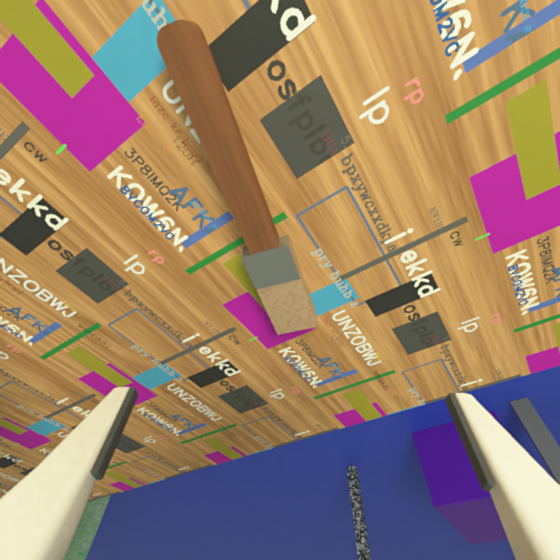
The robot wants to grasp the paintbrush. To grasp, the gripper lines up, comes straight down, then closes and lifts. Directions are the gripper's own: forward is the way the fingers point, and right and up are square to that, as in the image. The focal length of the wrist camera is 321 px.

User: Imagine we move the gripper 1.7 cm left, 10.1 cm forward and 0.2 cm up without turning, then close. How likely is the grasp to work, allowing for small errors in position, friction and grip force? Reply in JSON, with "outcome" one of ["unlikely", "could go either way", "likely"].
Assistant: {"outcome": "could go either way"}

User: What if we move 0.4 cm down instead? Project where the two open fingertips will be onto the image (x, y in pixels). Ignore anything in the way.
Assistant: (140, 396) and (442, 402)

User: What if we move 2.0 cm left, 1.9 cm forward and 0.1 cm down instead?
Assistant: (105, 348) and (372, 351)

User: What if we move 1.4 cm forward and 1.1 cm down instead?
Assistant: (159, 375) and (423, 380)

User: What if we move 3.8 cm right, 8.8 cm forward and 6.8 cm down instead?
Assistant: (270, 335) and (422, 337)
